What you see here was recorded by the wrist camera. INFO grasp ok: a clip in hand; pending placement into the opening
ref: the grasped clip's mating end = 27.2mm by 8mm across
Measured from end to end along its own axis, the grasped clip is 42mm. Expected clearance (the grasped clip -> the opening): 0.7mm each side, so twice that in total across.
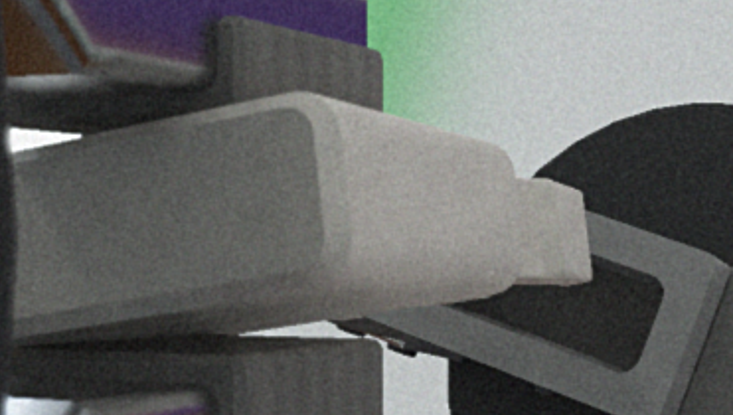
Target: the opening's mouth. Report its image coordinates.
[515, 279]
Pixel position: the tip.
[458, 256]
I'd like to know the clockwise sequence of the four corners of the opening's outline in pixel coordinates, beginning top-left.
[407, 187], [669, 281], [632, 378], [370, 277]
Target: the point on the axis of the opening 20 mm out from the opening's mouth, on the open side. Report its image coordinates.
[410, 237]
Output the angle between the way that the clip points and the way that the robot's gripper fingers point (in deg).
4°
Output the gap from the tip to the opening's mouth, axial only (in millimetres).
8 mm
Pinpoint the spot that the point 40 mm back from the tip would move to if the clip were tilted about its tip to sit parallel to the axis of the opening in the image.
[145, 131]
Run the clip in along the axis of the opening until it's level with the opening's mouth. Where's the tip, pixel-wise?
[497, 271]
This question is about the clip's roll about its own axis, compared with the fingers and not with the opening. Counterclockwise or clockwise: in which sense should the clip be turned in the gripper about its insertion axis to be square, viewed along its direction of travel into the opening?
Clockwise
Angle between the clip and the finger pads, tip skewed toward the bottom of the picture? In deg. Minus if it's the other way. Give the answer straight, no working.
+3
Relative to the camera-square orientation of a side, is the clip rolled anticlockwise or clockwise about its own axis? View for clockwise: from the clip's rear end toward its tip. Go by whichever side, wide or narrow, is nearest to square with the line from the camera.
Anticlockwise
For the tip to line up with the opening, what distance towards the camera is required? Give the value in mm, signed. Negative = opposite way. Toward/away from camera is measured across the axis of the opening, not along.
+2
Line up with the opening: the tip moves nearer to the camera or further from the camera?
Nearer
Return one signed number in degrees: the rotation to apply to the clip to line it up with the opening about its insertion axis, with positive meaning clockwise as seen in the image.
27
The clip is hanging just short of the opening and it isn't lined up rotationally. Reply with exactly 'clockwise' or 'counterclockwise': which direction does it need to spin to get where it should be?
clockwise
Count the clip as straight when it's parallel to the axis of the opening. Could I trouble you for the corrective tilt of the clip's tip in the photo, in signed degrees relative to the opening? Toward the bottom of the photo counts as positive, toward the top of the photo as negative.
+8°
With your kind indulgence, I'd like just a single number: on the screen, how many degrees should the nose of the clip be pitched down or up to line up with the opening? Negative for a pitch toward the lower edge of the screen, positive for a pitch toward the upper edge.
-8°
